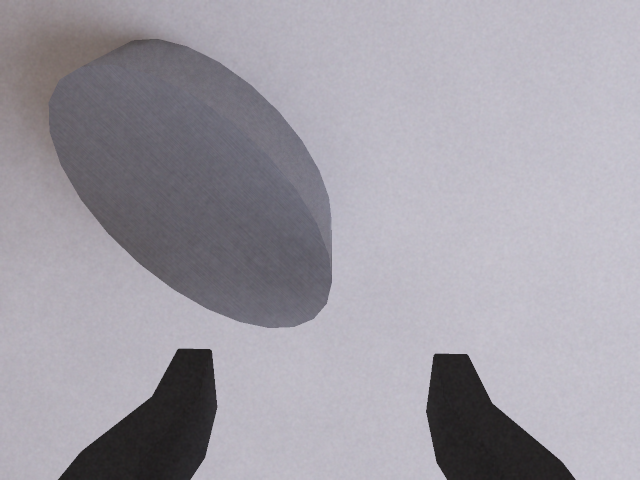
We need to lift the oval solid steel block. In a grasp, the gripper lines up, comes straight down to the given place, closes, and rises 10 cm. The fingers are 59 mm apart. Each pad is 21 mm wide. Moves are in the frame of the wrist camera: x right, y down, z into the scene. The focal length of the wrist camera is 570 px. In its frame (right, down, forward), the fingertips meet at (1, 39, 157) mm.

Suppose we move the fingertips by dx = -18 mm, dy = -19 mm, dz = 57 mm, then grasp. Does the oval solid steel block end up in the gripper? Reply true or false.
false
